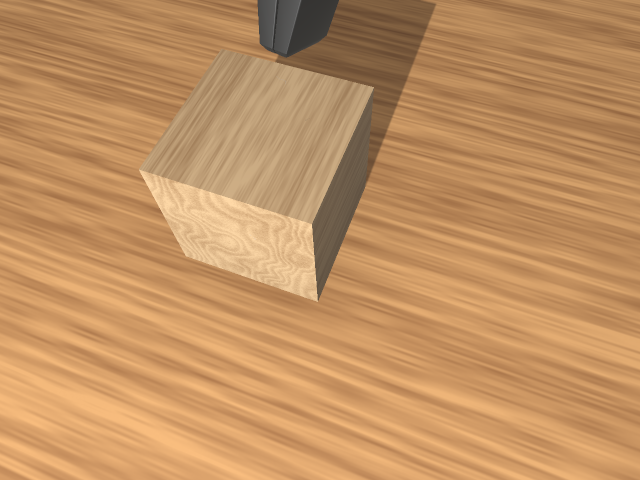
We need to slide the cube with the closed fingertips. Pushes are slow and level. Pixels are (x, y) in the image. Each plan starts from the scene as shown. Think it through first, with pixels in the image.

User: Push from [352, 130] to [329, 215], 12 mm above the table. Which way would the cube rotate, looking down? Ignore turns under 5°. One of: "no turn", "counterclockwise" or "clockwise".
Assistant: Center of mass: [271, 179]
Looking along the push, its line passes 22 mm left of the center of mass.
Pushing on the left turns it clockwise.
Answer: clockwise

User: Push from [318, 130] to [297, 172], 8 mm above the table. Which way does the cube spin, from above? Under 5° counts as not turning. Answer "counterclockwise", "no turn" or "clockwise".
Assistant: Center of mass: [271, 179]
Looking along the push, its line passes 1 mm left of the center of mass.
That leaves almost no lever to turn it.
Answer: no turn
